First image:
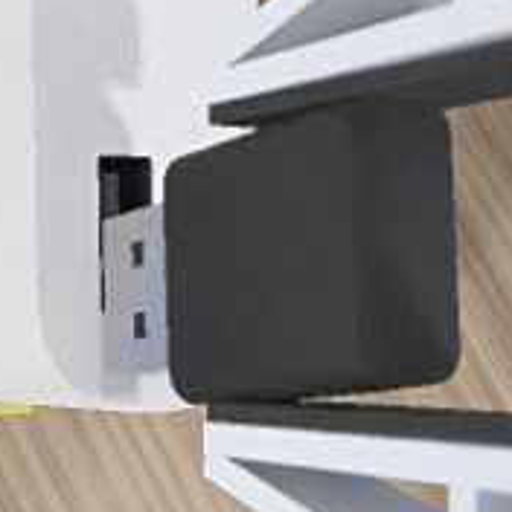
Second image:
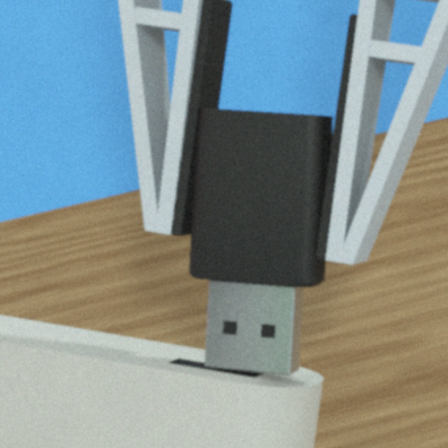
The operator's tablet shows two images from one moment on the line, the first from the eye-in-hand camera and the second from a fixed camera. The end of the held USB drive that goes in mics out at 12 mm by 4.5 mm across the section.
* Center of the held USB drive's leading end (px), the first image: (129, 298)
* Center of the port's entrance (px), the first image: (126, 234)
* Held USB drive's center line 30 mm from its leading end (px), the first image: (359, 249)
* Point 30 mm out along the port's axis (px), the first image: (357, 209)
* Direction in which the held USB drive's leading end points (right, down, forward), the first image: [-0.49, 0.07, 0.87]
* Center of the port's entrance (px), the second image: (216, 367)
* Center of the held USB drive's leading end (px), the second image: (251, 369)
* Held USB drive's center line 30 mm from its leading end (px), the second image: (264, 146)
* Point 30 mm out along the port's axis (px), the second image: (246, 148)
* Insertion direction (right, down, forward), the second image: [-0.15, 0.99, 0.06]
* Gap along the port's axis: 0.6 mm
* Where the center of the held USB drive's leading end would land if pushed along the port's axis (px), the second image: (251, 374)
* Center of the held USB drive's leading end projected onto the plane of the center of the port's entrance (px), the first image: (125, 298)
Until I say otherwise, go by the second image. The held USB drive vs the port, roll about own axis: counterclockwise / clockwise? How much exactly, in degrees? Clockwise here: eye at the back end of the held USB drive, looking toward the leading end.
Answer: Clockwise, 2 deg
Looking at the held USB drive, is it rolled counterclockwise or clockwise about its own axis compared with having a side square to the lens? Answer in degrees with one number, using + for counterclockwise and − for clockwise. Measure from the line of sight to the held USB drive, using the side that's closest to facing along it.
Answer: -17
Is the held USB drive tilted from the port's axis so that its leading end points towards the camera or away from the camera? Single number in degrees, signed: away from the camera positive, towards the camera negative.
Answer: -1
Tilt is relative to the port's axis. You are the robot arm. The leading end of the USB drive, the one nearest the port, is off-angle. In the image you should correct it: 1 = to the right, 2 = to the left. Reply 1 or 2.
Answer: 2
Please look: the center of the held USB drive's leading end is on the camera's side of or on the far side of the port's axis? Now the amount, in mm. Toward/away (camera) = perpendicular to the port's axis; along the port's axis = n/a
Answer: Camera's side, 1.5 mm
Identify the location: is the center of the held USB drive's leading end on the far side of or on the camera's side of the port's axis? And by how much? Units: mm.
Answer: Camera's side, 1.5 mm
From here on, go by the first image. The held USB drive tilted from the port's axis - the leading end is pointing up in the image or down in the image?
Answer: Down
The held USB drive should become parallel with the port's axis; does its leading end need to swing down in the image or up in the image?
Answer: Up
